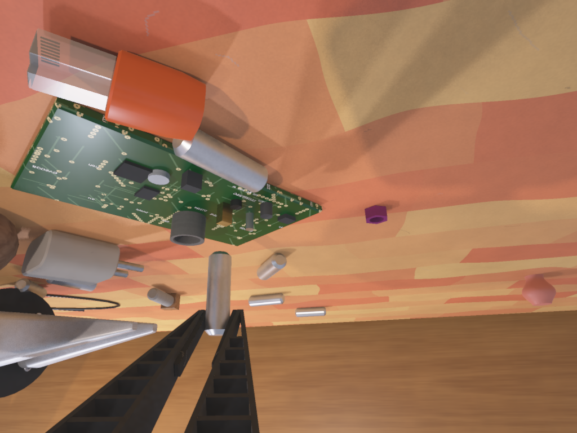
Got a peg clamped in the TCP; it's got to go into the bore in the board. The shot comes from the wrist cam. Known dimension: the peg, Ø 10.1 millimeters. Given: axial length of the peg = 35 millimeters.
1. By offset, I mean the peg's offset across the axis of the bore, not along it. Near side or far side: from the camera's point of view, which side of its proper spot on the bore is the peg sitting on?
Far side

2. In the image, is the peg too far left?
No
